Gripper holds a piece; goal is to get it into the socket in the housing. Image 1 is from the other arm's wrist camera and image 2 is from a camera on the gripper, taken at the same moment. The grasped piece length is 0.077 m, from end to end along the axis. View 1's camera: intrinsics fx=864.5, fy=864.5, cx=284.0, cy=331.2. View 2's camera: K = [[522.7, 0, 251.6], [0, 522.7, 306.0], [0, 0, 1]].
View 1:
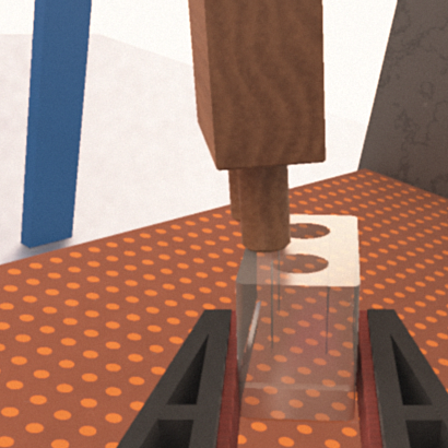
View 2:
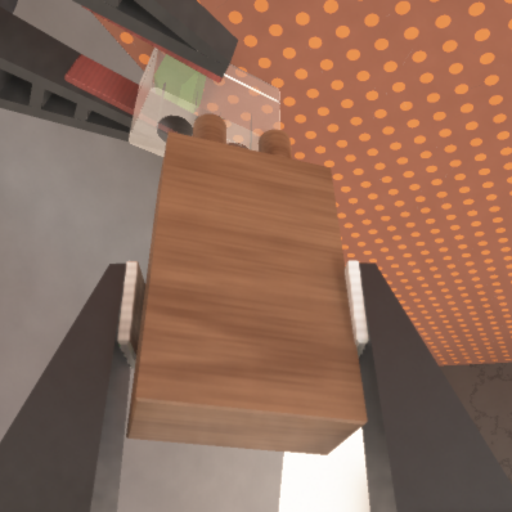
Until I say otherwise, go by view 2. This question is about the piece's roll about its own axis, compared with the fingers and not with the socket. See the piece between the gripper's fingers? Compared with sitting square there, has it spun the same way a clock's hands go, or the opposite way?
It has spun the same way as a clock's hands, by 15°.
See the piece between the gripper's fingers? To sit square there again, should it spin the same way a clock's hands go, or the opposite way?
It should spin the opposite way to a clock's hands, by 15°.
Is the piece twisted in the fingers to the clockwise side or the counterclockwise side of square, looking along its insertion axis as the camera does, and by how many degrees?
the clockwise side, 15 degrees
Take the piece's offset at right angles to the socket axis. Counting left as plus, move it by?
9.2 mm
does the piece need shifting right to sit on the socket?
no
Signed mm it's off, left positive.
-9.2 mm
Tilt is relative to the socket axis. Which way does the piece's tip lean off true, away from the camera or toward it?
Away
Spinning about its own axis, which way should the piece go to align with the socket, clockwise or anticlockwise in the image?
It should go clockwise.
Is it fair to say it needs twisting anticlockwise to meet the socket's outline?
No
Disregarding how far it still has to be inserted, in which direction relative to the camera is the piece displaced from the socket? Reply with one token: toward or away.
toward
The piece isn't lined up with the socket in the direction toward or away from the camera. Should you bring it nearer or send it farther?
Farther
